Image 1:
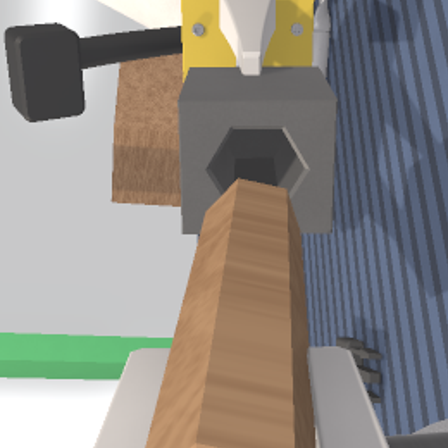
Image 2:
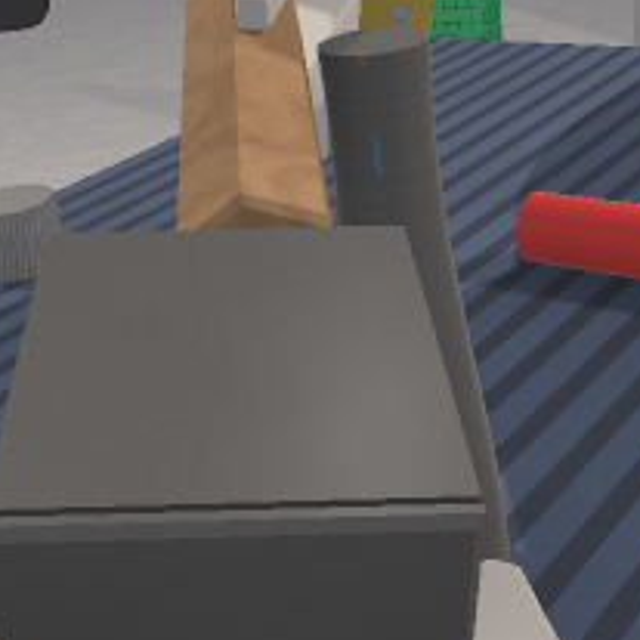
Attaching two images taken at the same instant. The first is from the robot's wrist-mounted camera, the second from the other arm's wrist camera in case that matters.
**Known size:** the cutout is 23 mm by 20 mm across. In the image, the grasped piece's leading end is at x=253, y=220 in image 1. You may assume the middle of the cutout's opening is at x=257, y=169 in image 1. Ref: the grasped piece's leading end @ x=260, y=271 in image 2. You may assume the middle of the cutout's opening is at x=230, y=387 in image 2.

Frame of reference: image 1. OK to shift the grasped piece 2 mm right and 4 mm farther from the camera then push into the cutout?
Not yet. That move goes the wrong way. Swing the grasped piece's tail end 3° right, pivoting on its leading end. Roll it 12° counterclockwise, as seen from its tail end. Shift the grasped piece 2 mm right and 4 mm closer to the camera. Then slide it straight in.
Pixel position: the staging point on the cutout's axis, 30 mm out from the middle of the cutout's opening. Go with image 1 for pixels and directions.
x=261, y=219
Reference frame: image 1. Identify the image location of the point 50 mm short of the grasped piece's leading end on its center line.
x=241, y=355
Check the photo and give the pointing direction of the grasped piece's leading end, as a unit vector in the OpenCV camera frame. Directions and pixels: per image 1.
[0.04, -0.31, 0.95]
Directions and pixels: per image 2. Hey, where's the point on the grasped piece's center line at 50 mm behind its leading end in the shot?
x=249, y=91
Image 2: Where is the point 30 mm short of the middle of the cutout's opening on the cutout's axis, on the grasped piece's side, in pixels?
x=226, y=247
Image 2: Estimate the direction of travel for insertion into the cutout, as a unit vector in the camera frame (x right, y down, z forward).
[0.04, 0.48, -0.88]
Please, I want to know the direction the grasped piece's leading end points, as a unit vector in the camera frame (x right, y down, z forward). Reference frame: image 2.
[0.04, 0.53, -0.85]
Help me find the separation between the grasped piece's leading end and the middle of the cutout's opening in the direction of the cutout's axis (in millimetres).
21 mm
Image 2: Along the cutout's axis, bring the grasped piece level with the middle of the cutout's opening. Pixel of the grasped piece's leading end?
x=267, y=375
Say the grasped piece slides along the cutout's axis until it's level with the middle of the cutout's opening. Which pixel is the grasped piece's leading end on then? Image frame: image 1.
x=251, y=185
